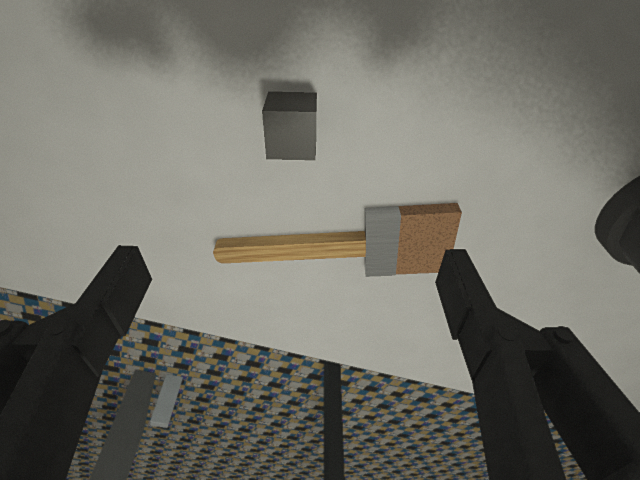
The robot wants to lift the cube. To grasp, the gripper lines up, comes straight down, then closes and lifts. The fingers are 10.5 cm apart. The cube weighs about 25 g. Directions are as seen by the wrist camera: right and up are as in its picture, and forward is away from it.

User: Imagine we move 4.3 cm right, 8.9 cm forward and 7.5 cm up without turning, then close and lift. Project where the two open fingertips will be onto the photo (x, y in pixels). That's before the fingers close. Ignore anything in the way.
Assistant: (287, 129) and (462, 131)

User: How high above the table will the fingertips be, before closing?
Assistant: 2.1 cm

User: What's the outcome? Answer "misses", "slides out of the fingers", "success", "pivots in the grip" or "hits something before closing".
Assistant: hits something before closing

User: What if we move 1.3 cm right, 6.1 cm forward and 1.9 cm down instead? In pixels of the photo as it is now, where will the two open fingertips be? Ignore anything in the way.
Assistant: (227, 292) and (427, 294)

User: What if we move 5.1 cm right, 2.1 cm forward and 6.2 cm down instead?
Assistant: (293, 409) and (547, 412)

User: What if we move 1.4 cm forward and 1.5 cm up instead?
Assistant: (163, 222) and (427, 225)

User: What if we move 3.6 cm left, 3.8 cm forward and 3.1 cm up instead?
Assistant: (108, 190) and (335, 193)

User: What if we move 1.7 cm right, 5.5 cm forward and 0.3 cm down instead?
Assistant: (231, 261) and (438, 264)

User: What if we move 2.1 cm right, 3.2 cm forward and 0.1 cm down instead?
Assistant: (226, 260) and (462, 262)

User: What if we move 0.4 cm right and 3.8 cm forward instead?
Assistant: (194, 257) and (422, 260)
